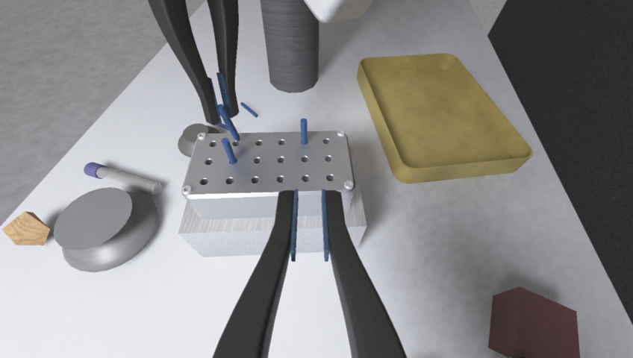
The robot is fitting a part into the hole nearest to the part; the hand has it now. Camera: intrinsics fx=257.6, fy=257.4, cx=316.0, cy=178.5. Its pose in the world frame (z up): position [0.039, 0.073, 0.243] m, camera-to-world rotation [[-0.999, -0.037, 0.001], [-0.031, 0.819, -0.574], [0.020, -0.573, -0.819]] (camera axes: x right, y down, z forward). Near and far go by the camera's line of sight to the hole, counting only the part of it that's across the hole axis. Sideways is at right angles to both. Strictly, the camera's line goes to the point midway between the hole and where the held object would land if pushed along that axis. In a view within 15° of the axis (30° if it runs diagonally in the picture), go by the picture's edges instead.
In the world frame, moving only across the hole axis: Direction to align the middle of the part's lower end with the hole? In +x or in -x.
+x

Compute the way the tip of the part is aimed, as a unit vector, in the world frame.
[-0.09, -0.11, -0.99]

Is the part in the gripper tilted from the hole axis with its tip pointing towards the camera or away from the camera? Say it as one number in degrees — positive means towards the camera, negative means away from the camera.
-3.7

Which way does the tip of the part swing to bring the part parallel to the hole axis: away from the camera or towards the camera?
towards

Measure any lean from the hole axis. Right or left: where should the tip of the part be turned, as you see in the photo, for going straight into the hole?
left

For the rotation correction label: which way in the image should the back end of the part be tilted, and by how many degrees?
Right, 7.2°

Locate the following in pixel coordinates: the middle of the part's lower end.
(238, 139)

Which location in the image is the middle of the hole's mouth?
(236, 143)

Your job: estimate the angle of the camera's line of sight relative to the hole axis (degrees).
45.1

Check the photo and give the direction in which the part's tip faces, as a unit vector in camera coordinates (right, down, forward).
[0.07, 0.48, 0.87]

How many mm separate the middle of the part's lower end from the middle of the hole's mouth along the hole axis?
2 mm

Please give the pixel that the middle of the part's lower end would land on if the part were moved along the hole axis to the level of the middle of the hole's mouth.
(238, 141)
